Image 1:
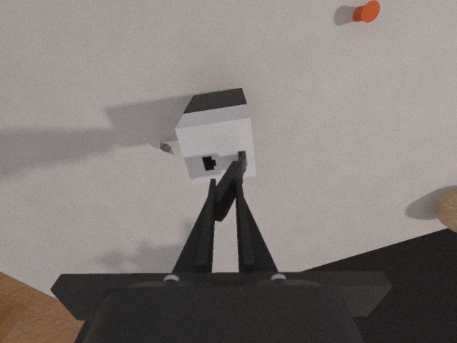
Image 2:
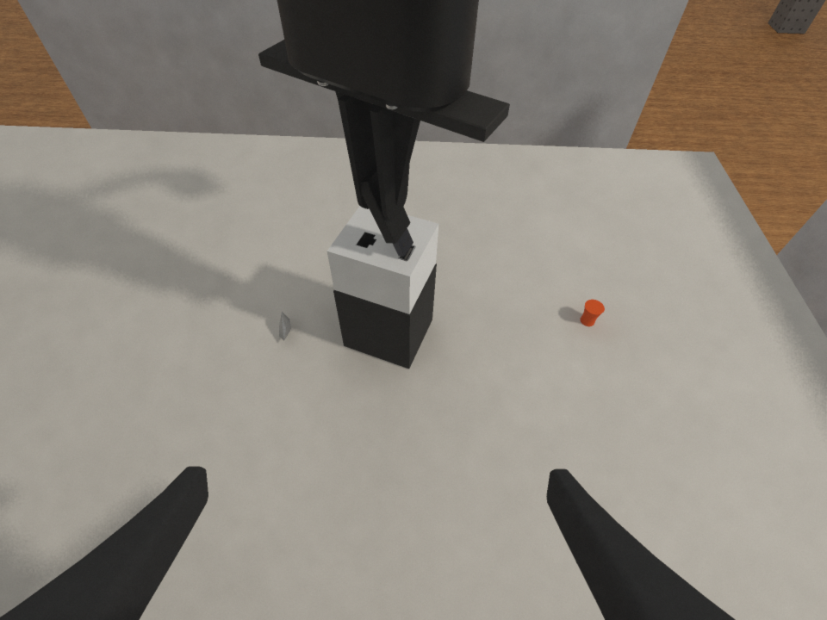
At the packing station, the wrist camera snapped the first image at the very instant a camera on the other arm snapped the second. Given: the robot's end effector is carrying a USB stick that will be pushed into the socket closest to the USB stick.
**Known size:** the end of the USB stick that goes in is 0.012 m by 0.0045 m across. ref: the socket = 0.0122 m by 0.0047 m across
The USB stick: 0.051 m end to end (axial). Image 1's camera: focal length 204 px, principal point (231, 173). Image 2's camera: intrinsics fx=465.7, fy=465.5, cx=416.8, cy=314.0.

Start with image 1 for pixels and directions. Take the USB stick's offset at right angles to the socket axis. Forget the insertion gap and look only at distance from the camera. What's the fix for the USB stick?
Move it toward the camera.
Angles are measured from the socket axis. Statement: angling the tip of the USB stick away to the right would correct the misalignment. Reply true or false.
false
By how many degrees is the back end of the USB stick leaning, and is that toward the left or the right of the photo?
22°, toward the left.
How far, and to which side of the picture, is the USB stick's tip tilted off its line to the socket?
22° to the right
